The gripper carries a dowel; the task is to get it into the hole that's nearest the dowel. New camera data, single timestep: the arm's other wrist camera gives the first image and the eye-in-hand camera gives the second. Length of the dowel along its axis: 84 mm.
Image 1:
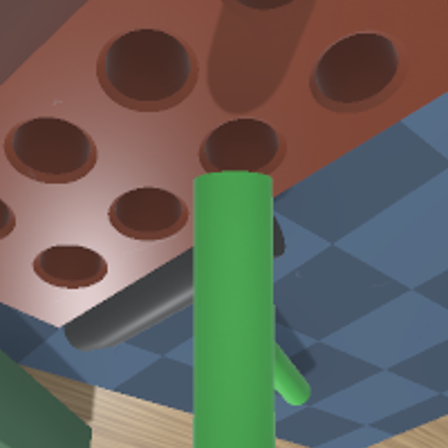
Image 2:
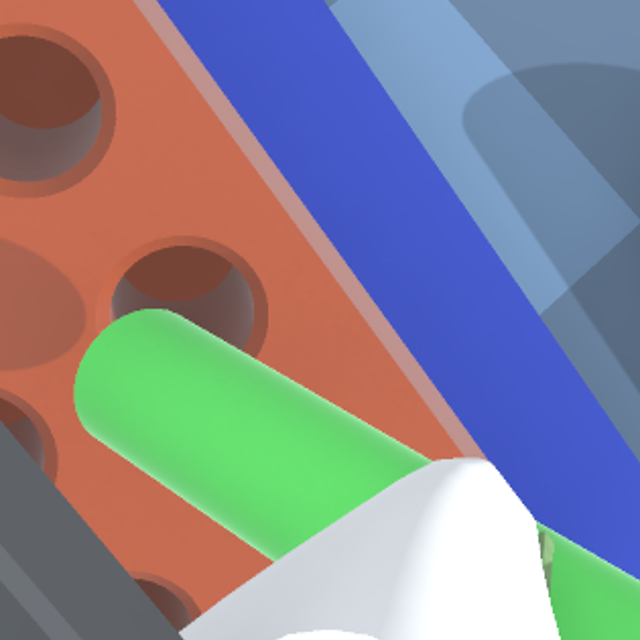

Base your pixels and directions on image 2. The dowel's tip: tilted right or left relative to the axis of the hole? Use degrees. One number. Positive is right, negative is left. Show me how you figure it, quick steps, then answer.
Tip at (139, 377)
30 mm back along its center line: (335, 501)
If it were straight, that would be at (140, 491)
The difference has a component of 196.9 px right
At about 12.65 px/mm, that's 196.9 / 12.65 = 15.6 mm
Its rear end leans asin(15.6 / 30) = 31° that way, so its tip points left
=> -31
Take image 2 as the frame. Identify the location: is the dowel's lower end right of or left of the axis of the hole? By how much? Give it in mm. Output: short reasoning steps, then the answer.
Tip at (139, 377), hole at (183, 317)
Gap along the axis ≈ 11.2 mm
Pushed straight in, it lands at (139, 344)
Its miss has a component of 45.0 px left
Scale that way ≈ 10.27 px/mm
Offset = 45.0 / 10.27 = 4.4 mm
=> 4.4 mm left
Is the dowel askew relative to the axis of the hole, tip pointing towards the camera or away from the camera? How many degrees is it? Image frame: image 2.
9 degrees towards
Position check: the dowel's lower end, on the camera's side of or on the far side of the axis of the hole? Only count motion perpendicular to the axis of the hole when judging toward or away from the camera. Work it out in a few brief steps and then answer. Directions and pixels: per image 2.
Image 2: tip at (139, 377), hole at (183, 317)
Image 1: tip at (233, 180), hole at (242, 152)
Let g be the gap along the axis, d the offset away from image 2's camera, and s the offset to the right in image 2
s ≈ -4.4 mm
In image 2 it looks 5.2 mm out along the axis: 0.27 g + 0.96 d + 0.04 s = 5.2
In image 1 it looks 4.5 mm out along the axis: 0.69 g - 0.01 d + 0.72 s = 4.5
Solving: g = 11.1 mm, d = 2.5 mm
=> far side
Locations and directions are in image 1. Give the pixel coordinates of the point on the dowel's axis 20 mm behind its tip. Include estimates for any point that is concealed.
(233, 294)
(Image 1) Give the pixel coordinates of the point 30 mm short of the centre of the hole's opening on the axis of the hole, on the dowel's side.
(262, 280)
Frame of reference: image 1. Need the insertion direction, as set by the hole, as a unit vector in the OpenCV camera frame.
[-0.07, -0.78, 0.62]
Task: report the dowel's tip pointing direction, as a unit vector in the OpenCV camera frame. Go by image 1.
[0.00, -0.99, 0.11]
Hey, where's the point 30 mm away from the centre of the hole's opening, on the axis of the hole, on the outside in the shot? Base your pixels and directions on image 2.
(192, 411)
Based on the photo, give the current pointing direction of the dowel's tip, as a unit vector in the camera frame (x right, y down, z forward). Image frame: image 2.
[-0.72, -0.30, 0.63]
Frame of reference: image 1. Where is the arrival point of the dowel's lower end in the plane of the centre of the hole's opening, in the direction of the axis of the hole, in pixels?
(227, 137)
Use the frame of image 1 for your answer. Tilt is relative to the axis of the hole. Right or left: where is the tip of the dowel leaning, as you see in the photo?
right
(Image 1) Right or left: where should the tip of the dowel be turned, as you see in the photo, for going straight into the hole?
left
